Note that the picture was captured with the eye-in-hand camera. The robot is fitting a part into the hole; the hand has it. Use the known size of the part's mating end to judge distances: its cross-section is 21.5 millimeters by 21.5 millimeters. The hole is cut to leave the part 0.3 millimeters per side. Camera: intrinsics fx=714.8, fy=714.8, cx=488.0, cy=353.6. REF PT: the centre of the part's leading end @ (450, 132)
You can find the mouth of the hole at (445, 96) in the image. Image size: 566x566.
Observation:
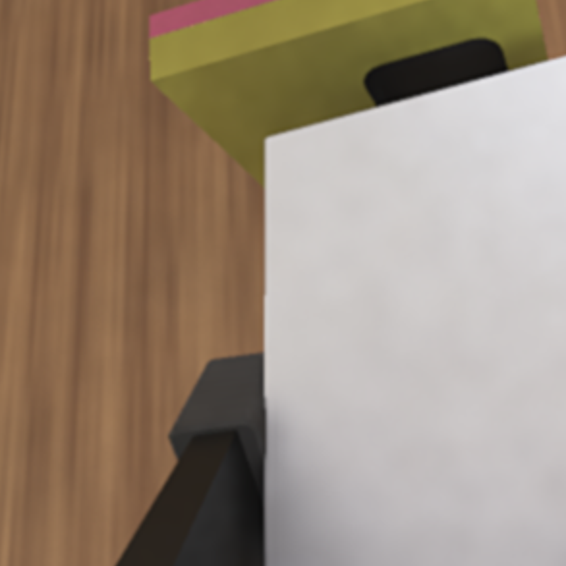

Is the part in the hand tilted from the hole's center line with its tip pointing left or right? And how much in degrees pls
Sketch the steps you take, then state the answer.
Tip at (450, 132)
50 mm back along its center line: (492, 435)
If it were straight, that would be at (497, 439)
The difference has a component of 4.2 px left
At about 7.31 px/mm, that's 4.2 / 7.31 = 0.6 mm
Its rear end leans asin(0.6 / 50) = 1° that way, so its tip points right
Answer: right, 1°

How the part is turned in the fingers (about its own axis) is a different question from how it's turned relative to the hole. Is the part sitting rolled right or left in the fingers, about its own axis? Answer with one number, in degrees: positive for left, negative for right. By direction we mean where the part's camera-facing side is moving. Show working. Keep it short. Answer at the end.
Across its tip, its midline runs from (389, 148) to (512, 116)
Square in the fingers, that would run from (386, 140) to (513, 123)
So it's rolled about 11° left
Answer: 11

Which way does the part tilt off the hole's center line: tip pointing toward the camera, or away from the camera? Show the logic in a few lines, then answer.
Tip at (450, 132)
50 mm back along its center line: (492, 435)
If it were straight, that would be at (497, 439)
The difference has a component of 4.2 px toward the camera
At about 1.32 px/mm, that's 4.2 / 1.32 = 3.2 mm
Its rear end leans asin(3.2 / 50) = 4° that way, so its tip points away from the camera
Answer: away

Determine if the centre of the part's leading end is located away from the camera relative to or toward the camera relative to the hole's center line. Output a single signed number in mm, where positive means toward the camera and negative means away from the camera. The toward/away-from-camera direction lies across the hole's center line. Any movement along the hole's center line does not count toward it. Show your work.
Tip at (450, 132), hole at (445, 96)
Gap along the axis ≈ 6.7 mm
Pushed straight in, it lands at (445, 97)
Its miss has a component of 0.5 px away from the camera
Scale that way ≈ 3.96 px/mm
Offset = 0.5 / 3.96 = 0.1 mm
Answer: -0.1

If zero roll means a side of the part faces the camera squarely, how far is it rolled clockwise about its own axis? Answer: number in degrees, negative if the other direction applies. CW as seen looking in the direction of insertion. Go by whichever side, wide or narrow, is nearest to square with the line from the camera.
-11

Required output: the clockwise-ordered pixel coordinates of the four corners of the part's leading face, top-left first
(366, 108), (499, 71), (524, 153), (410, 182)

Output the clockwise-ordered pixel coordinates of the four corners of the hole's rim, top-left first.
(354, 71), (497, 31), (522, 118), (402, 149)

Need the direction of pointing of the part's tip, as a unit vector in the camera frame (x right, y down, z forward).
[-0.13, -0.93, 0.35]

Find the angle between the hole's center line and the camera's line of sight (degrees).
53°
